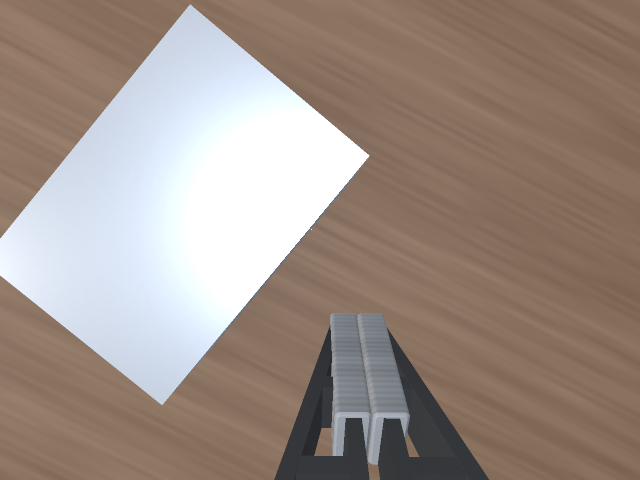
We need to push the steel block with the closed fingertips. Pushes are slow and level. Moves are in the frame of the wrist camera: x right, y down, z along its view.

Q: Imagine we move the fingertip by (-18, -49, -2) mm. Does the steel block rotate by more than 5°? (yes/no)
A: yes

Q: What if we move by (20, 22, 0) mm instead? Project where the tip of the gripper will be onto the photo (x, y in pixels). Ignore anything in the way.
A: (436, 424)

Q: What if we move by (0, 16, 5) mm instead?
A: (353, 391)

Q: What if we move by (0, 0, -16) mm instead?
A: (363, 355)
